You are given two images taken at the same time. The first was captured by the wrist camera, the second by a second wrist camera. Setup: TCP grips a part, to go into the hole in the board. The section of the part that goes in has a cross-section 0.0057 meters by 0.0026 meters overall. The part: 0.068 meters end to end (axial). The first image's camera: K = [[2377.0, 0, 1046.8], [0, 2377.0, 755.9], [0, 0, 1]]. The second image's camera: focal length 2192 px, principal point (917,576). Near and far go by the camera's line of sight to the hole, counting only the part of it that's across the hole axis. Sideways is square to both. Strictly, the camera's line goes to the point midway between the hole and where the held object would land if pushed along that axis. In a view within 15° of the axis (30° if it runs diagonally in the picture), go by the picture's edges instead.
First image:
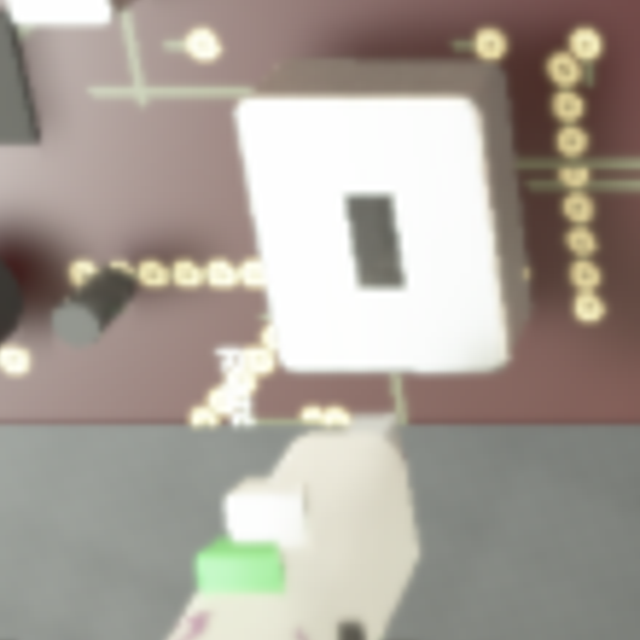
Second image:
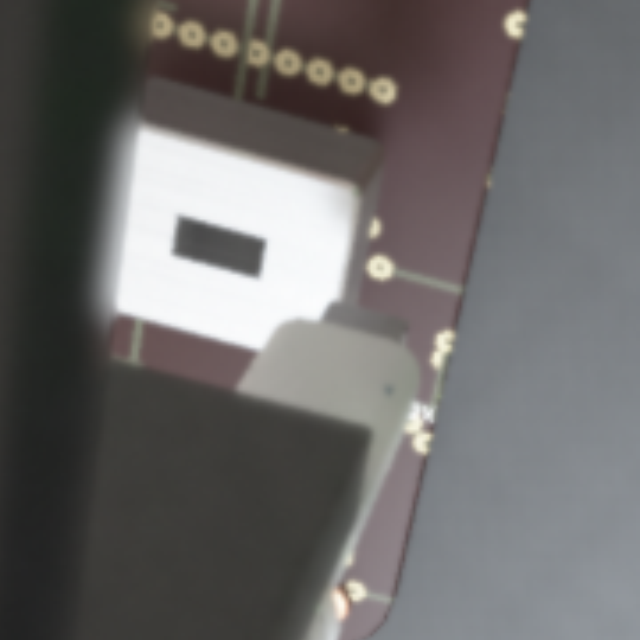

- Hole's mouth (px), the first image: (374,240)
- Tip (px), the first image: (383,453)
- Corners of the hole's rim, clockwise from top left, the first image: (340,191), (394,191), (408,289), (355,289)
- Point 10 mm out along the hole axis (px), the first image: (336,296)
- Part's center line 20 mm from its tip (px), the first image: (303,598)
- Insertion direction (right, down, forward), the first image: [-0.01, -0.52, 0.85]
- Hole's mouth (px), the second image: (219,247)
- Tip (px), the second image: (367,325)
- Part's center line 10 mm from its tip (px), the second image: (335,387)
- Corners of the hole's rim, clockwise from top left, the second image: (176,213), (267,238), (260,280), (170,256)
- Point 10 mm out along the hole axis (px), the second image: (179,304)
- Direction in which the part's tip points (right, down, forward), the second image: [0.00, -0.51, 0.86]
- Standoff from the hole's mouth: 6.2 mm
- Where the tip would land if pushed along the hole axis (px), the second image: (385,290)
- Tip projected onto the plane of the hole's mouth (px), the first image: (404,415)
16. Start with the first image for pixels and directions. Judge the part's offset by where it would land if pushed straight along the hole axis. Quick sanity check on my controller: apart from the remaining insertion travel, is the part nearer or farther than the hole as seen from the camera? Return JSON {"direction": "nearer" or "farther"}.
{"direction": "farther"}
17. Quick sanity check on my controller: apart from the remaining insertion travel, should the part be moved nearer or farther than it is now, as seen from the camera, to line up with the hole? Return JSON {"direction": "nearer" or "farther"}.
{"direction": "nearer"}
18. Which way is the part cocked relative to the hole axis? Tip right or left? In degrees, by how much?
0 degrees
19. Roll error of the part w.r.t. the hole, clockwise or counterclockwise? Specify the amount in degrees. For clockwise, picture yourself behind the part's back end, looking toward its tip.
0 degrees
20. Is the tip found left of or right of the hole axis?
Right
